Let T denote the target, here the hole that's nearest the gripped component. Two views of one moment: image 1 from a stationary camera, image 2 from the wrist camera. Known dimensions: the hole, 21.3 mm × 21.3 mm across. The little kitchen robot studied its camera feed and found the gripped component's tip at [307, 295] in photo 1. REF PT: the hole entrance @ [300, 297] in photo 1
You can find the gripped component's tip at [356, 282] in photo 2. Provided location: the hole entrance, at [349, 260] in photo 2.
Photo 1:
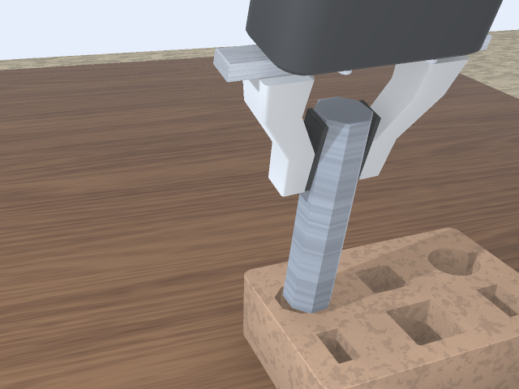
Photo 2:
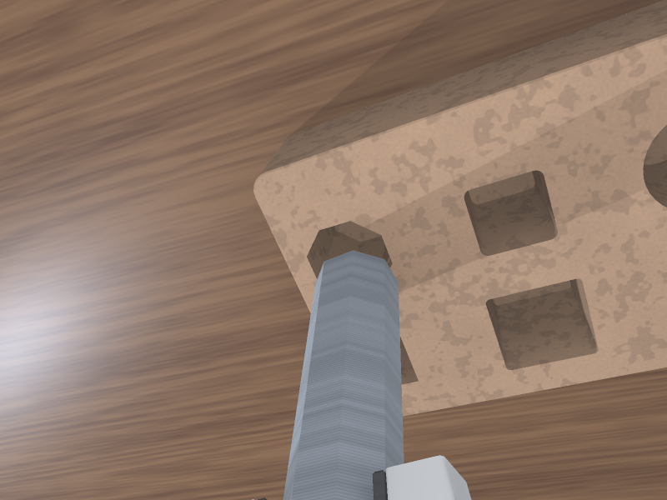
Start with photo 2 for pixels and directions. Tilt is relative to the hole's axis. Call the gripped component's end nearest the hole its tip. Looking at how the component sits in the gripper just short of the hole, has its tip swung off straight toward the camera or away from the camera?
Its tip has swung 8.0° toward the camera.
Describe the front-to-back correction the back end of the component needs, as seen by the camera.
Leaning toward the camera
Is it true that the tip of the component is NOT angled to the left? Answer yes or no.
no
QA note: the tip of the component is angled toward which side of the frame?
Left
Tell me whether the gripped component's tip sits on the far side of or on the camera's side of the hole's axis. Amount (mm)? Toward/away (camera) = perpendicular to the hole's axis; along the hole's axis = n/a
4 mm to the far side
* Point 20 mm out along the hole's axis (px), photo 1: [302, 260]
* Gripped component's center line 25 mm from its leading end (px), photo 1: [315, 252]
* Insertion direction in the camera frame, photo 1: [-0.02, 0.90, 0.44]
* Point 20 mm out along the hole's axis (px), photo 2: [338, 301]
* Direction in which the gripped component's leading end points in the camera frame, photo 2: [0.07, -0.60, 0.80]
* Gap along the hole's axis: 4 mm
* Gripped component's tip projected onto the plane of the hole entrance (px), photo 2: [358, 274]
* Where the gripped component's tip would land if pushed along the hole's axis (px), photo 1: [306, 303]
